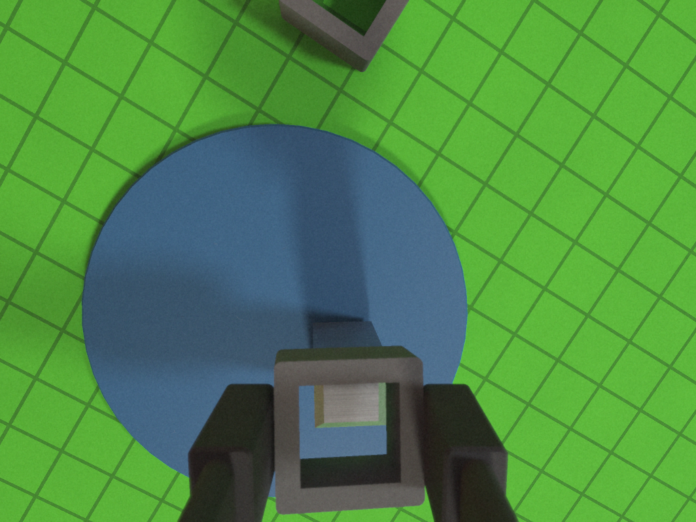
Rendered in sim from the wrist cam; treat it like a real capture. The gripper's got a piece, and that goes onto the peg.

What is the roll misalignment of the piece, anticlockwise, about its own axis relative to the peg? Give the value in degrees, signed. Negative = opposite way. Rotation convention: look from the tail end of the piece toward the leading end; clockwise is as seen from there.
-1

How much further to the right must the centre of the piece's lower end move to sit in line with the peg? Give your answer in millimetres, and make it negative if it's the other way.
2.2

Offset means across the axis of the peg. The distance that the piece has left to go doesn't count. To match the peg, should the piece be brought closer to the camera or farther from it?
Farther

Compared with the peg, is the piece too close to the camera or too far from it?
Too close

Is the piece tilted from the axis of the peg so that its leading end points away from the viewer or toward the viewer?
Away

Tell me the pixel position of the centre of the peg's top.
(351, 395)

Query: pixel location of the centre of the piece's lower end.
(342, 412)

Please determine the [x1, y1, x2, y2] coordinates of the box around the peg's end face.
[323, 368, 378, 423]

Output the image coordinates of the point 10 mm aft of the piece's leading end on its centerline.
(348, 428)

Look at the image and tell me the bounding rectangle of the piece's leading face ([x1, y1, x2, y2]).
[275, 345, 407, 481]

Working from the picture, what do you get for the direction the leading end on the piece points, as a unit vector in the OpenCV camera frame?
[-0.11, 0.01, 0.99]

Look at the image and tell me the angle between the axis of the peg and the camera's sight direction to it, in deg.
23

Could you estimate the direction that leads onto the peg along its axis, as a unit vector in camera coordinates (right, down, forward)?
[-0.07, -0.15, 0.99]

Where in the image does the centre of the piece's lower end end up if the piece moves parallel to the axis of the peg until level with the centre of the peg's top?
(340, 394)
